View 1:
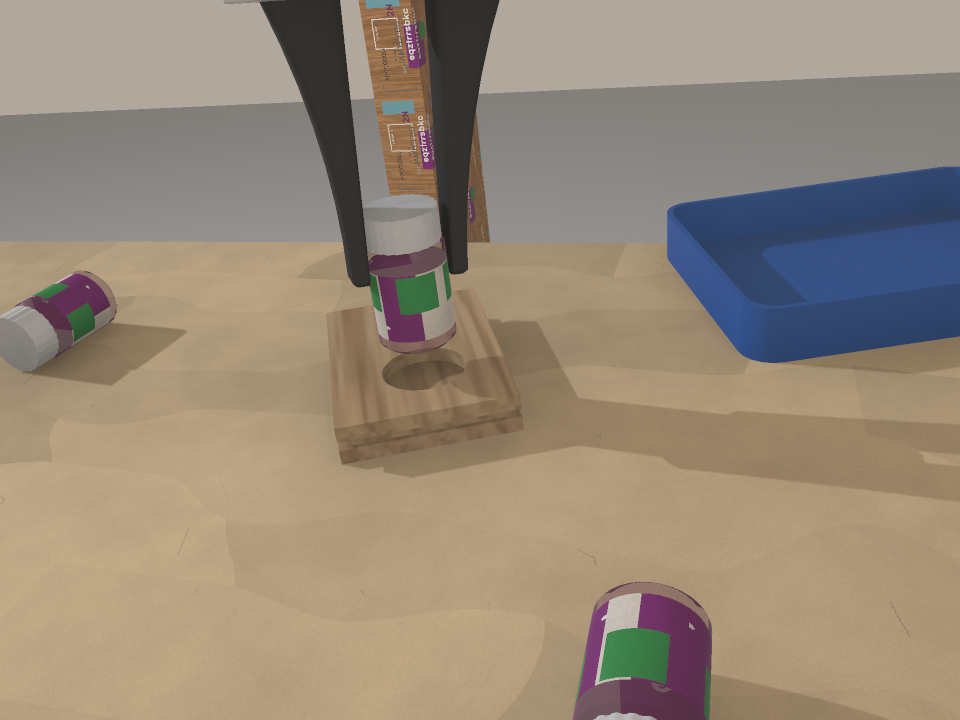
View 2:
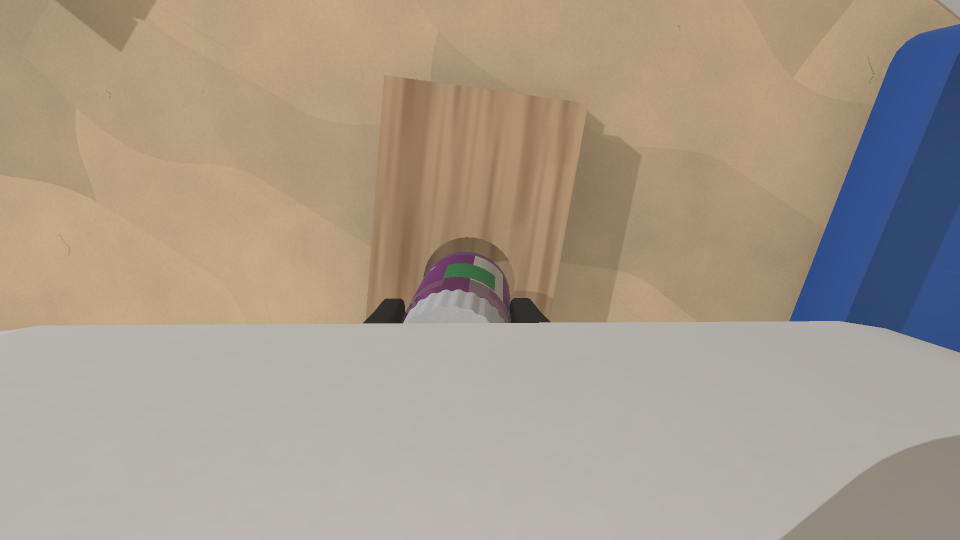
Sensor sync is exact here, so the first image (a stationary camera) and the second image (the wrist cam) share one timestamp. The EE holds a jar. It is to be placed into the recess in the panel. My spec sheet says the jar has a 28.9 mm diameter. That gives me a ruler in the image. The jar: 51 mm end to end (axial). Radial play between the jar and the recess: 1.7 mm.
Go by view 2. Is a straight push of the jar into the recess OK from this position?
Yes. It's lined up and straight, so push it straight in.

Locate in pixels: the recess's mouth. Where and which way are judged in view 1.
[424, 368]

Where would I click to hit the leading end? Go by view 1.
[418, 337]

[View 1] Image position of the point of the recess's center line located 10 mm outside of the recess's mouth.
[420, 345]

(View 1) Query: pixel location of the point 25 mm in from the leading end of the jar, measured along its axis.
[409, 276]

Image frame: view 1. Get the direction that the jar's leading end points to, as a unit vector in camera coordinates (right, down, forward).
[0.11, 0.87, 0.49]

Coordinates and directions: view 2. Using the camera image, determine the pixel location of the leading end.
[465, 292]

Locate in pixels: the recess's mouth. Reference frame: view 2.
[468, 281]

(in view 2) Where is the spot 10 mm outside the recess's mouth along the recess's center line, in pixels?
[466, 290]

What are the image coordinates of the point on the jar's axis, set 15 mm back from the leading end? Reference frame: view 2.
[462, 308]

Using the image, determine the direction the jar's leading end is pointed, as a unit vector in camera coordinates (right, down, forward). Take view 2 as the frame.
[0.03, -0.26, 0.97]

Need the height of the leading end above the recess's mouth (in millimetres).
13.0

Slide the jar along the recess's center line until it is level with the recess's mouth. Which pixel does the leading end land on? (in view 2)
[468, 281]

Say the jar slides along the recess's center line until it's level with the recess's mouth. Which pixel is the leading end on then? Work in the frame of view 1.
[423, 368]
